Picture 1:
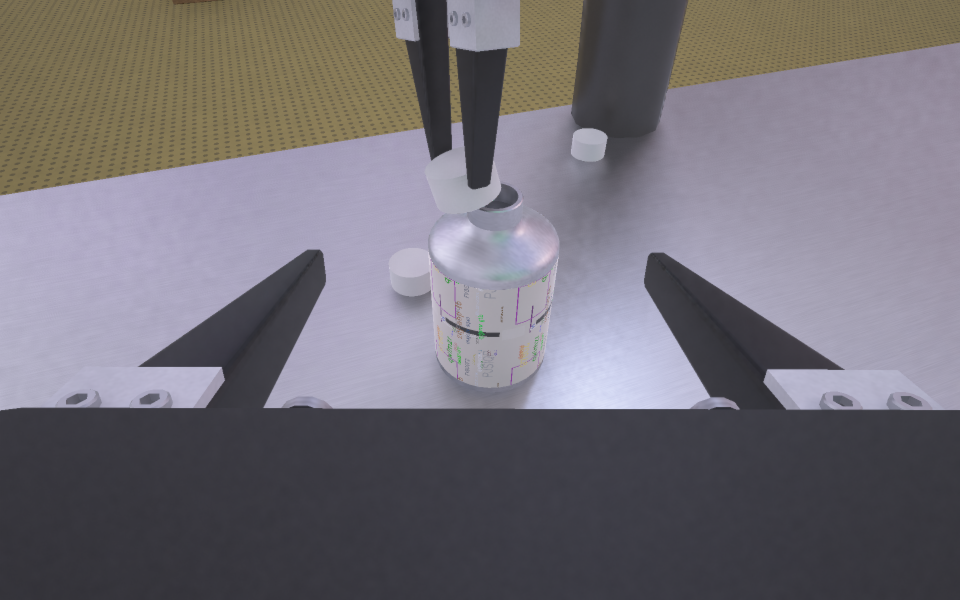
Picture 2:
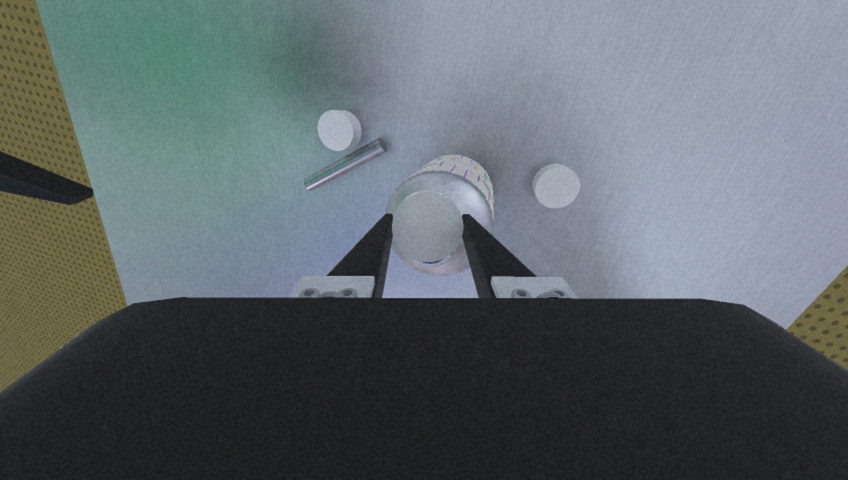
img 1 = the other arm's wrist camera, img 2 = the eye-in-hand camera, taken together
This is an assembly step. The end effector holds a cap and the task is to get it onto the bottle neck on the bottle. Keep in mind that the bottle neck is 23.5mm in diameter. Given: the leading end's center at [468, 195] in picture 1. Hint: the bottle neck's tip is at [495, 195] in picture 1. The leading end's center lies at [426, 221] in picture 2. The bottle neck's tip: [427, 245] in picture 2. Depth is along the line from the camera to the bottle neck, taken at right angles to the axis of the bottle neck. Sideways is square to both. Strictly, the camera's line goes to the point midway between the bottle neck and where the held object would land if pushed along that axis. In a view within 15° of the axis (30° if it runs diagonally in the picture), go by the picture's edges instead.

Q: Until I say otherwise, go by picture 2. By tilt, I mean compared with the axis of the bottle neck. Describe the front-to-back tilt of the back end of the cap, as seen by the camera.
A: Leaning toward the camera
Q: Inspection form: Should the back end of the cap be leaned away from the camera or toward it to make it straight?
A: The back end should be leaned 16° away from the camera.
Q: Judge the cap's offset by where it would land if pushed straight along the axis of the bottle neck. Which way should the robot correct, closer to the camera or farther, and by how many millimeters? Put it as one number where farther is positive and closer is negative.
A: +12 mm
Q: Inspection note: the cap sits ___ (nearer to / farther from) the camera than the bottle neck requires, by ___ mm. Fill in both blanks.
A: Nearer to, 12 mm
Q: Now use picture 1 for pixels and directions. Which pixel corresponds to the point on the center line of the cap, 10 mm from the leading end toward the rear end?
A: [461, 173]
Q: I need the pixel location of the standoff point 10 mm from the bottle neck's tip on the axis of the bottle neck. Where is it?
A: [496, 174]
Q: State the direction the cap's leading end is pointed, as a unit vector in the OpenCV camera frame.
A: [0.27, 0.75, 0.60]
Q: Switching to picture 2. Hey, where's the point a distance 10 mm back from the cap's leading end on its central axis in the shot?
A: [427, 225]
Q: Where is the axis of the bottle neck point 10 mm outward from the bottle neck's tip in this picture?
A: [423, 254]
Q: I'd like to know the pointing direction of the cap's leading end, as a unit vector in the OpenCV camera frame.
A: [-0.02, -0.21, 0.98]
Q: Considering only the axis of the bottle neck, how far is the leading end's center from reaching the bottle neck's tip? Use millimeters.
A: 4 mm
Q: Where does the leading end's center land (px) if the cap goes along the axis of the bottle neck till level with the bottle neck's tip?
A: [428, 218]
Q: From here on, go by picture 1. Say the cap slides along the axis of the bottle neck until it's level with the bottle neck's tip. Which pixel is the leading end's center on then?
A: [468, 204]
